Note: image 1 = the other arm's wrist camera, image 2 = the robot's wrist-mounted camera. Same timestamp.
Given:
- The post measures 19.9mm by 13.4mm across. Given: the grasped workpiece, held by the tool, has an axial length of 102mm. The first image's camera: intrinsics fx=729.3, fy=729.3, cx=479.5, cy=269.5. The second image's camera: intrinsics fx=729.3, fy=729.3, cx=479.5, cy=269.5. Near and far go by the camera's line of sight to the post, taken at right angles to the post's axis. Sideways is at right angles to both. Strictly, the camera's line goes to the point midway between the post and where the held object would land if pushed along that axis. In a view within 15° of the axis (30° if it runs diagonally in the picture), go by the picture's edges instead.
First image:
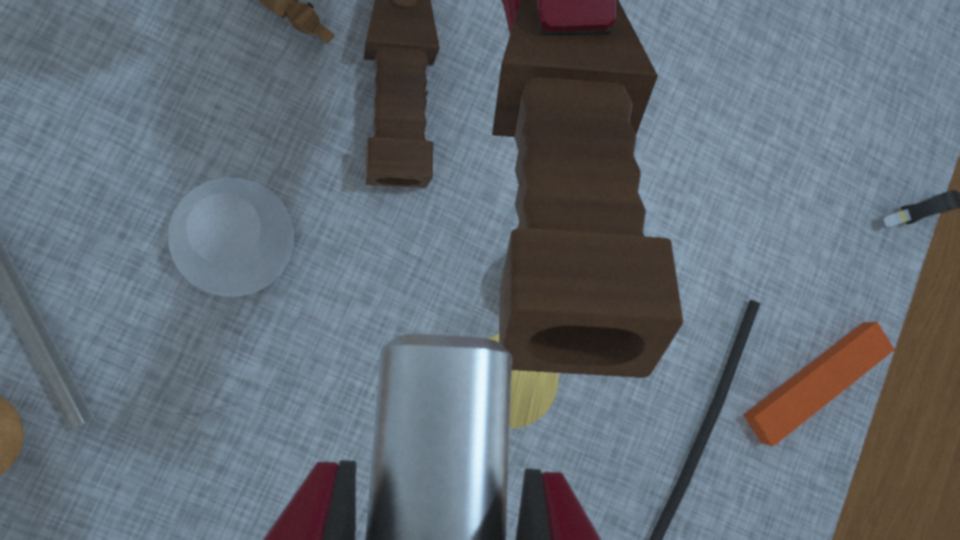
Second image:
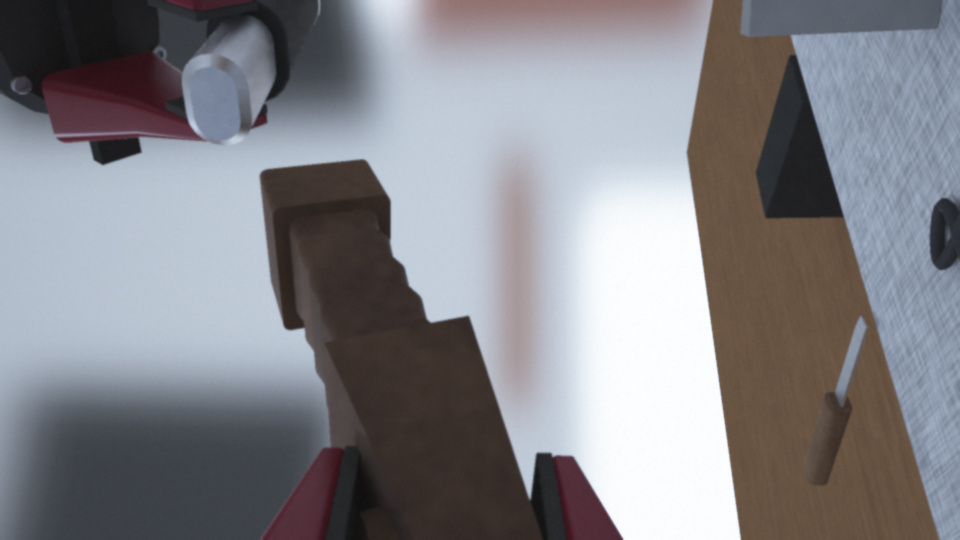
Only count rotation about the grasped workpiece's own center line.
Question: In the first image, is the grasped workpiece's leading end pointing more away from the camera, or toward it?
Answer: Toward

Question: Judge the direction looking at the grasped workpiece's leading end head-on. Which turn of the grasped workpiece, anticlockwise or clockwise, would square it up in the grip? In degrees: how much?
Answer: 0°
